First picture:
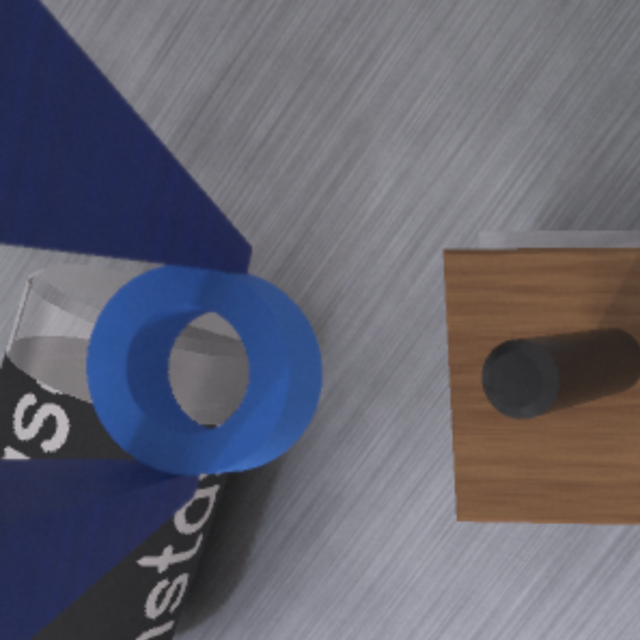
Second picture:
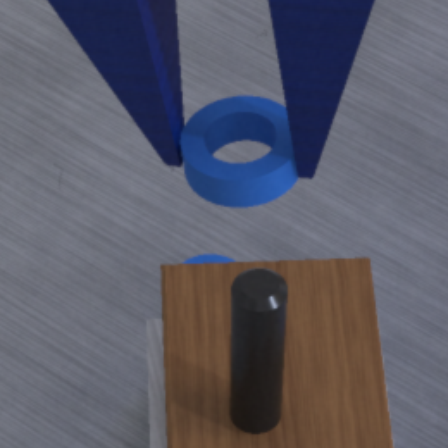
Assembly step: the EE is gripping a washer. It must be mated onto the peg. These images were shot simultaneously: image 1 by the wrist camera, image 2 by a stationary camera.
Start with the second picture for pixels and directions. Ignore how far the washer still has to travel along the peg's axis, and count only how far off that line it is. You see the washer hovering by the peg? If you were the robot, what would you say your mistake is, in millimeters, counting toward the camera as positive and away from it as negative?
+12 mm

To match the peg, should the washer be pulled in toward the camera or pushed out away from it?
Pushed out

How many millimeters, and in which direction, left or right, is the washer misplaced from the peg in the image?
3 mm, left

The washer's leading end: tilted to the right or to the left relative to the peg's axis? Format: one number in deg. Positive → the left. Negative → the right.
-5
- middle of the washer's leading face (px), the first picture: (227, 371)
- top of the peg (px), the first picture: (515, 380)
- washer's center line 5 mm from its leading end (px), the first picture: (196, 370)
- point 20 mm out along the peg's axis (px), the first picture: (449, 393)
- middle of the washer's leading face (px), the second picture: (243, 166)
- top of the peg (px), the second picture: (259, 283)
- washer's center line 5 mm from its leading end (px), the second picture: (241, 143)
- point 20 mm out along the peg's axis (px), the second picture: (262, 211)
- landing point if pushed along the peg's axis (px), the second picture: (240, 333)
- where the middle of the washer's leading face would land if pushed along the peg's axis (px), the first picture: (430, 347)
